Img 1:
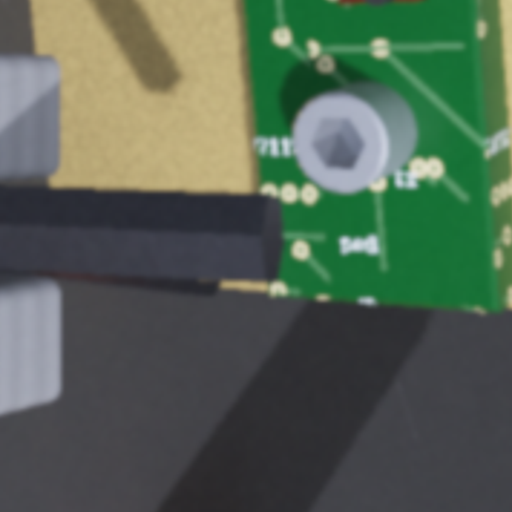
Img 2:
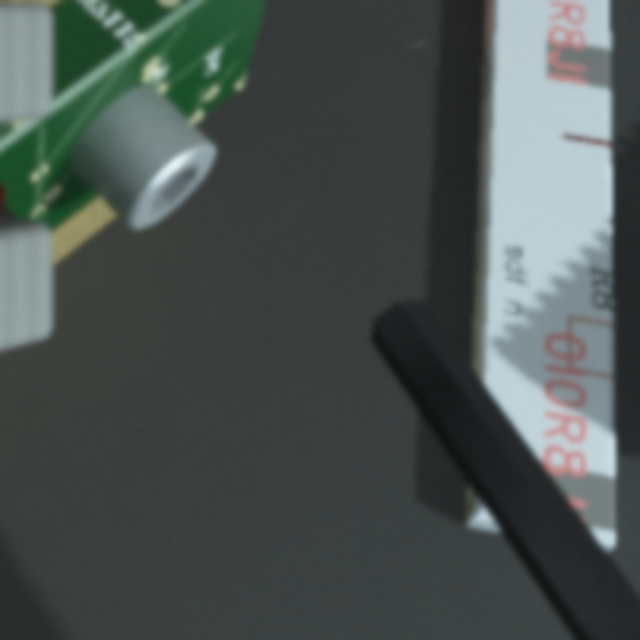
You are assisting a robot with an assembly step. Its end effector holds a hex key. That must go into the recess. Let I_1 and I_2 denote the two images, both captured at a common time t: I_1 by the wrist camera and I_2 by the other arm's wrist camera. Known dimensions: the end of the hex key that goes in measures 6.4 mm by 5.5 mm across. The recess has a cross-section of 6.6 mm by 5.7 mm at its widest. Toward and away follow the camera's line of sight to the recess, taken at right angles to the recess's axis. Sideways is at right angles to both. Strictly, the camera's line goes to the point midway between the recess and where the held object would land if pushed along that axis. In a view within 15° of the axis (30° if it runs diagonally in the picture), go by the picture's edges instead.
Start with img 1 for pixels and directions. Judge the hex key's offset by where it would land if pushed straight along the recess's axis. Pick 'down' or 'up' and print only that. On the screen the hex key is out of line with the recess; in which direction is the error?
down
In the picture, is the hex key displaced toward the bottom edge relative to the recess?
Yes
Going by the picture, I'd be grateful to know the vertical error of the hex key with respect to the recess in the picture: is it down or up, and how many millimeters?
Down, 5.8 mm
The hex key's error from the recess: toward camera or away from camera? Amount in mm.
Away from camera, 9.6 mm.
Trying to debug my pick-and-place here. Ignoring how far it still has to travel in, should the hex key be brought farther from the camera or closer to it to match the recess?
Closer
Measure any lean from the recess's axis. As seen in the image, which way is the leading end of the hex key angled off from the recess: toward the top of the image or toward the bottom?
bottom
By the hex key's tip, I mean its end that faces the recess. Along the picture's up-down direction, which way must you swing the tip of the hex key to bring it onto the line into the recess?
Upward
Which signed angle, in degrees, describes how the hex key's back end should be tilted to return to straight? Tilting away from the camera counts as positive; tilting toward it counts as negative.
+20°
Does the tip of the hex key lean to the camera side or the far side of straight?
It leans to the far side, by 20°.
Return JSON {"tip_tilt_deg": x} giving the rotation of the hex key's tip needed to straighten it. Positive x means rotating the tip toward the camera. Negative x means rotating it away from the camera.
{"tip_tilt_deg": 20}
